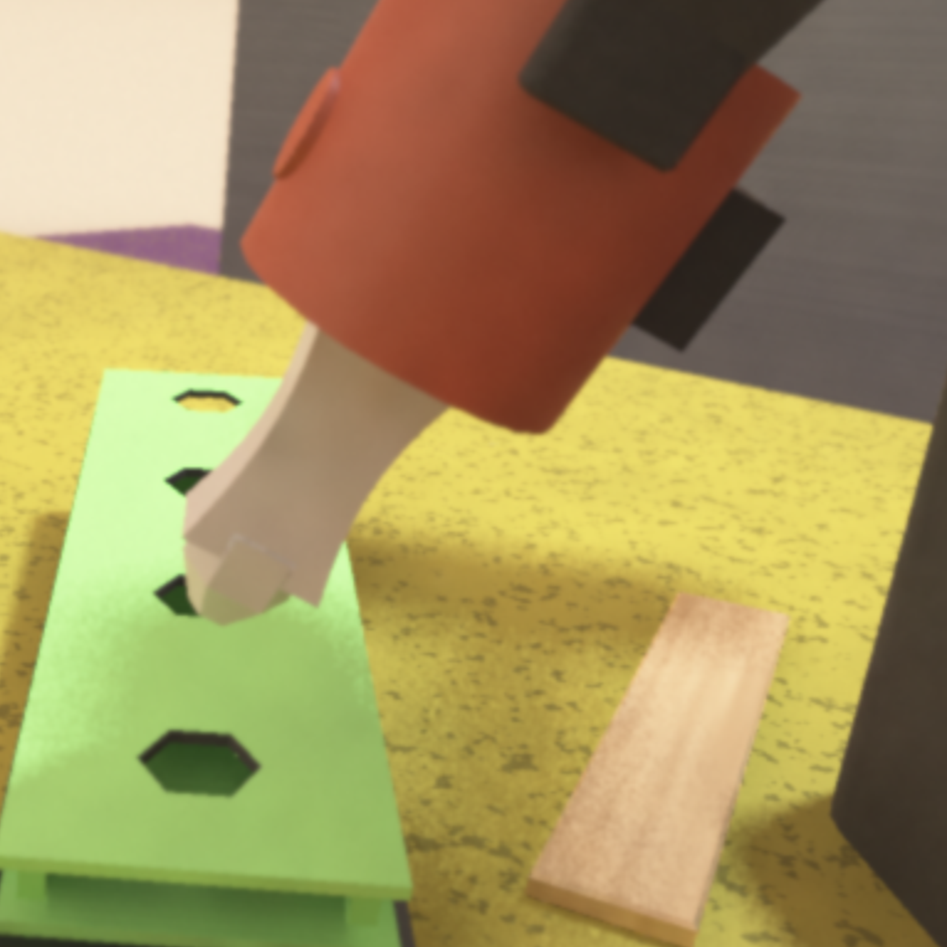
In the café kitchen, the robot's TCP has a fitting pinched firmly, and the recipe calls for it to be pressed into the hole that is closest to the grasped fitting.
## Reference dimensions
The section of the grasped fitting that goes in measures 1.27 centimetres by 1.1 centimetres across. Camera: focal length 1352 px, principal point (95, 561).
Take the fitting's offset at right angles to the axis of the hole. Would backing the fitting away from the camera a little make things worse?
Yes
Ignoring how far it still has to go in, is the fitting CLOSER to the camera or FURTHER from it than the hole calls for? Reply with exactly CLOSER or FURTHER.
FURTHER
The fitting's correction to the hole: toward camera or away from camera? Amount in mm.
Toward camera, 3.9 mm.
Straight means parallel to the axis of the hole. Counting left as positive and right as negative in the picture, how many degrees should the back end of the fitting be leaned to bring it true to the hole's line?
25°
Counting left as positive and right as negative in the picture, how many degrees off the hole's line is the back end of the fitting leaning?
-25°
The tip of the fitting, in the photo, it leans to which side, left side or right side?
left
